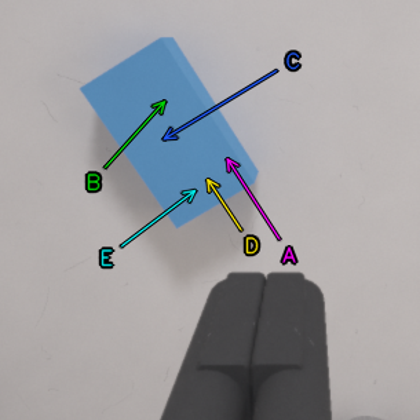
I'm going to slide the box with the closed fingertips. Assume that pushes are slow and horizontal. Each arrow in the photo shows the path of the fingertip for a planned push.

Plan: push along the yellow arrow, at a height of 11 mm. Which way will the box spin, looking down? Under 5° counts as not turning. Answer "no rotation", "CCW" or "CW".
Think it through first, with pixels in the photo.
The push goes from (241, 230) to (207, 179).
In the photo, it goes mostly up.
The center of mass is at (175, 132).
The push's line passes through the center of mass.
Pushing up, through the center of mass, slides it with almost no turn.
Answer: no rotation
